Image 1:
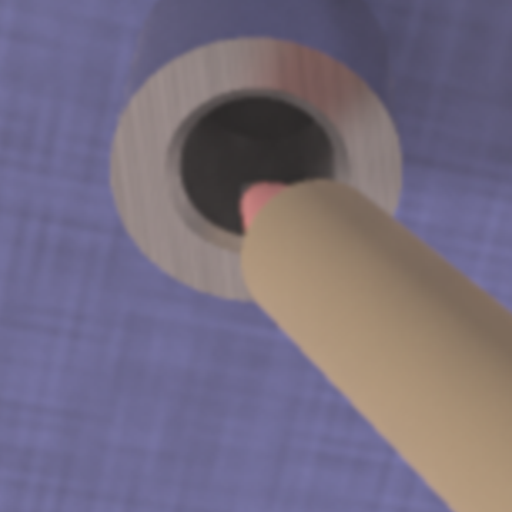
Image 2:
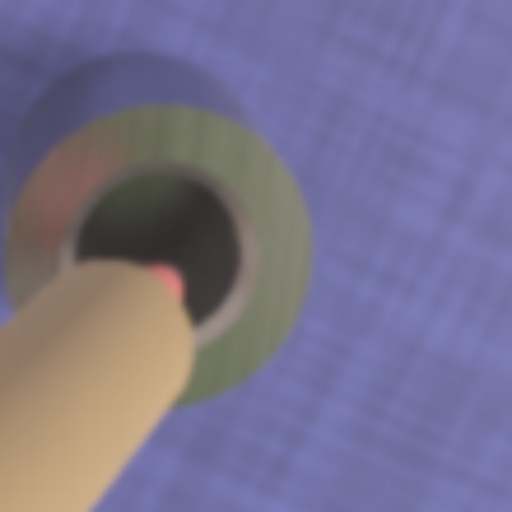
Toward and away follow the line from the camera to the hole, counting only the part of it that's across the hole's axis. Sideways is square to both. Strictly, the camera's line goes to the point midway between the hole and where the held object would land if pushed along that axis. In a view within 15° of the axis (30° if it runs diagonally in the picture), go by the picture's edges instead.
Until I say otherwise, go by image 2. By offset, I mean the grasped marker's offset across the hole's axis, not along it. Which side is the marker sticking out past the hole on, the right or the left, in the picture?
right

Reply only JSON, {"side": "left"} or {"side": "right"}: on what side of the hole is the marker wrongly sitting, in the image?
{"side": "right"}

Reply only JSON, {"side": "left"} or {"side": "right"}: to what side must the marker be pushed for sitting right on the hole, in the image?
{"side": "left"}

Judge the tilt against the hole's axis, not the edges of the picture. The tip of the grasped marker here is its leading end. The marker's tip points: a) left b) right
b

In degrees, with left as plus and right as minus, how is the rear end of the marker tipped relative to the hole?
+17.9°

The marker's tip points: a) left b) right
b
